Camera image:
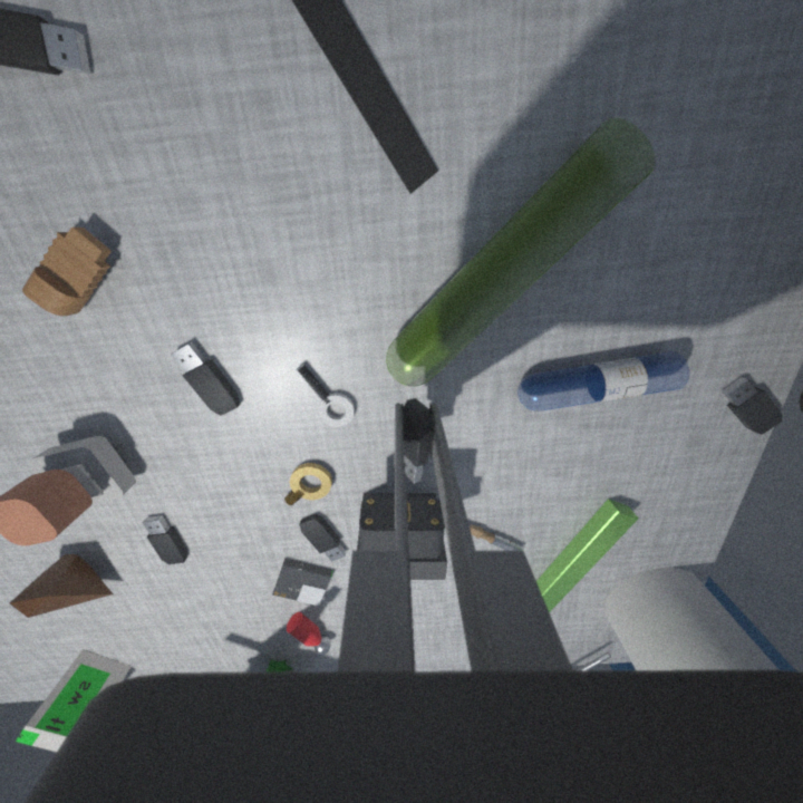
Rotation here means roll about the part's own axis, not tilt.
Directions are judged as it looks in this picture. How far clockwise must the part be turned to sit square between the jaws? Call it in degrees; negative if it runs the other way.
29

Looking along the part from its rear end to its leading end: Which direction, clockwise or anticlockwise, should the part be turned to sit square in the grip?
clockwise

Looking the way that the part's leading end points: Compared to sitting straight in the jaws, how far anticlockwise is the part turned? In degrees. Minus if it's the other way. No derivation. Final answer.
29
